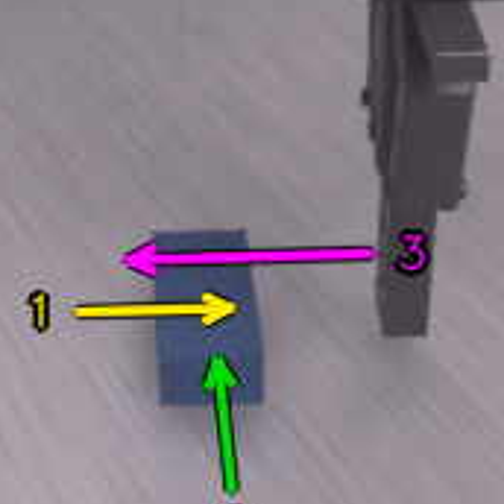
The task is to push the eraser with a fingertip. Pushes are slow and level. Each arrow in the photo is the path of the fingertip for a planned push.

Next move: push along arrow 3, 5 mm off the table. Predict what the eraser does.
It slides, and turns counterclockwise by about 45° (seen from above).

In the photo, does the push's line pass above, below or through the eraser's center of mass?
Above it

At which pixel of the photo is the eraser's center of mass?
(205, 313)

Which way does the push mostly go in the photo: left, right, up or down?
left

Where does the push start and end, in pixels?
From (370, 253) to (130, 260)
